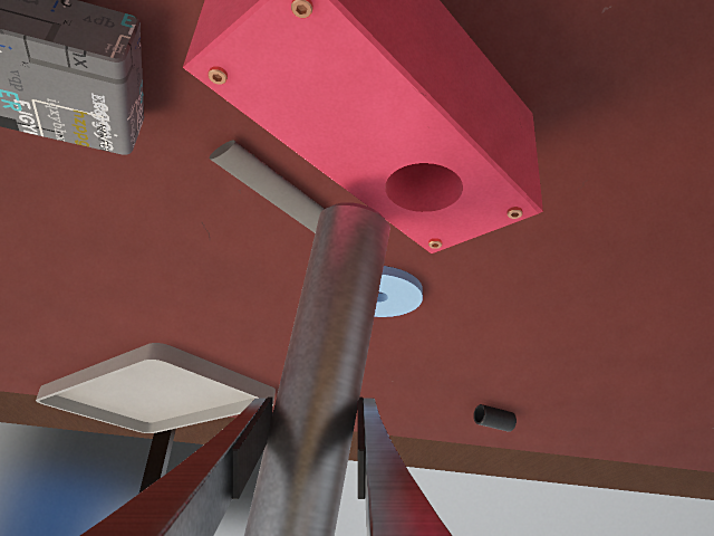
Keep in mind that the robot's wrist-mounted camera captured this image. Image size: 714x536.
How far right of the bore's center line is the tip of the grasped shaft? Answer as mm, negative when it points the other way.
-17
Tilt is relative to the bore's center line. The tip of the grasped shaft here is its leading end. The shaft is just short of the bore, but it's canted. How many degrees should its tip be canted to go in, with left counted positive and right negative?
+6°
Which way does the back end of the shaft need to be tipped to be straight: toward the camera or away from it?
The back end needs to be tipped toward the camera.
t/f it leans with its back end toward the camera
false
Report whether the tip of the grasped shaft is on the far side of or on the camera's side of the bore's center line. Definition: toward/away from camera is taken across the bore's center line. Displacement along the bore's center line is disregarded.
Far side
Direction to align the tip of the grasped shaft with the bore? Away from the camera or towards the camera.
Towards
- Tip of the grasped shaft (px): (356, 216)
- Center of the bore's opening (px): (423, 188)
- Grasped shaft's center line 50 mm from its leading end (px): (317, 403)
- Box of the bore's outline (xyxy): [385, 163, 462, 211]
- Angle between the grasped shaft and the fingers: 68°
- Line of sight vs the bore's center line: 51°
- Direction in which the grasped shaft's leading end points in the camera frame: [0.18, -0.91, 0.38]
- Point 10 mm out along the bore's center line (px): (423, 220)
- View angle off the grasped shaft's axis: 63°
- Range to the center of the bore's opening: 15.6 cm
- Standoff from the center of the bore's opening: 5 mm
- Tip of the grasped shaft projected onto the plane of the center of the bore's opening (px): (357, 200)
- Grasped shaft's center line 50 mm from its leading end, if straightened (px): (339, 399)
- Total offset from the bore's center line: 19 mm
